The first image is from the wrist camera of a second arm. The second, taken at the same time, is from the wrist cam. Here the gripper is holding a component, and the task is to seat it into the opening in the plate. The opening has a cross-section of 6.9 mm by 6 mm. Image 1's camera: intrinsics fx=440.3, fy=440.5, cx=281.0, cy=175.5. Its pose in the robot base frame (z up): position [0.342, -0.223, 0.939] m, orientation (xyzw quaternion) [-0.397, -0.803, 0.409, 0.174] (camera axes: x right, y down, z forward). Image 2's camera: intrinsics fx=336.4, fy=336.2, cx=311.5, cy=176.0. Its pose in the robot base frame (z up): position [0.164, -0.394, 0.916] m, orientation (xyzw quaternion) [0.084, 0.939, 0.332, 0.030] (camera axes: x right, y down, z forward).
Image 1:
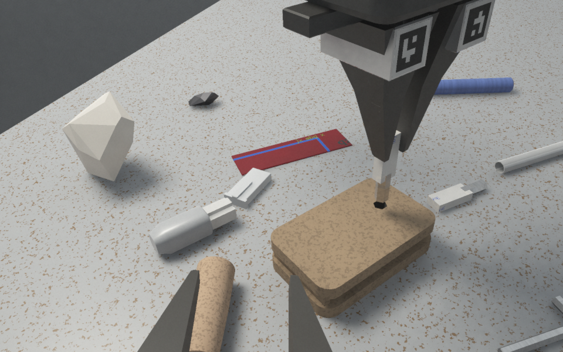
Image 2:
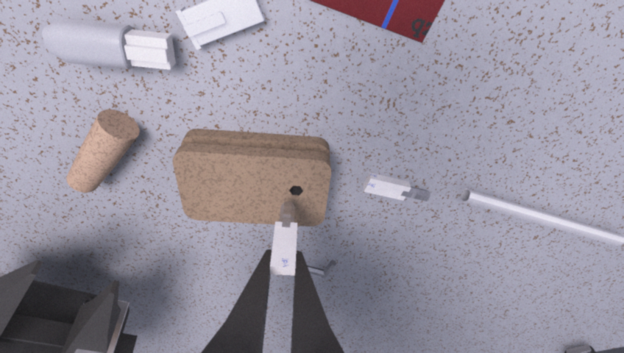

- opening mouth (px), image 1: [380, 204]
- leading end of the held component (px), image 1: [381, 198]
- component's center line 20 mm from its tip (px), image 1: [385, 163]
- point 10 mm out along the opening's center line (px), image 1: [382, 188]
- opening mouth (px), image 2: [296, 190]
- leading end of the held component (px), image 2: [287, 205]
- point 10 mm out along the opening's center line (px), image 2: [295, 205]
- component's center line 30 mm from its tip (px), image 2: [283, 259]
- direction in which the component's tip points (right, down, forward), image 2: [0.00, -0.63, 0.78]
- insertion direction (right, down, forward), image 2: [0.00, -0.63, 0.78]
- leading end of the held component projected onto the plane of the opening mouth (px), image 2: [288, 194]
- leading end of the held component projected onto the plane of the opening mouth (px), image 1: [379, 210]

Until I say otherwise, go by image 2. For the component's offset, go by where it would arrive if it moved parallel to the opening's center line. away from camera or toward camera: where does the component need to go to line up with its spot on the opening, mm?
toward camera, 2.9 mm

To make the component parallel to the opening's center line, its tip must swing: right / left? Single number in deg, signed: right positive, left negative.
0

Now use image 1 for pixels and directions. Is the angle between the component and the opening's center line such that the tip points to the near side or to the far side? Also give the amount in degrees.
0 deg
